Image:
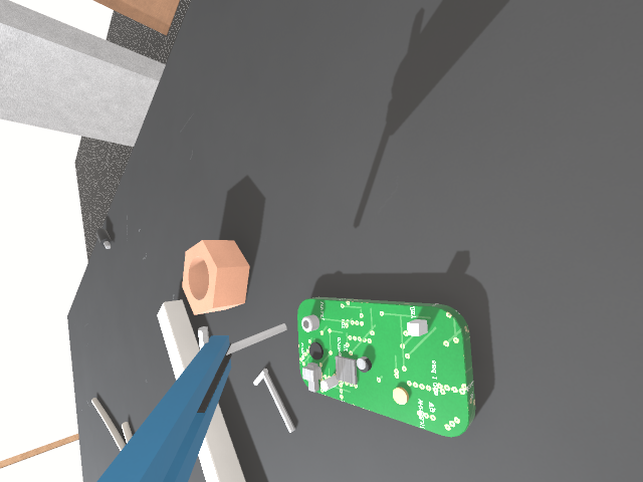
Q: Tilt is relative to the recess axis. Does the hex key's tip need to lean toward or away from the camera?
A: It needs to lean away from the camera.

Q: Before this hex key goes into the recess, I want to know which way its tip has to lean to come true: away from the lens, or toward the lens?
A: Away from the lens

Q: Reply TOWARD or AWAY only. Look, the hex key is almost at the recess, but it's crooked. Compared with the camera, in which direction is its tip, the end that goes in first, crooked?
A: TOWARD

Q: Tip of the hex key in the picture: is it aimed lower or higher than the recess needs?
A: higher

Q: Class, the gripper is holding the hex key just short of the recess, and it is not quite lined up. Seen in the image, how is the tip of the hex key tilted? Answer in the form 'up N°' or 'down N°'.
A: up 7°

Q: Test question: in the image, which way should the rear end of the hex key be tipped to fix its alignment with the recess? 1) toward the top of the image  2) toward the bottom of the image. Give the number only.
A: 1

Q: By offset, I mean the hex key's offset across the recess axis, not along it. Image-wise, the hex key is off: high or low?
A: High

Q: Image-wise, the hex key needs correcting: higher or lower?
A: Lower

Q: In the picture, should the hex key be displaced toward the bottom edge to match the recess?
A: Yes
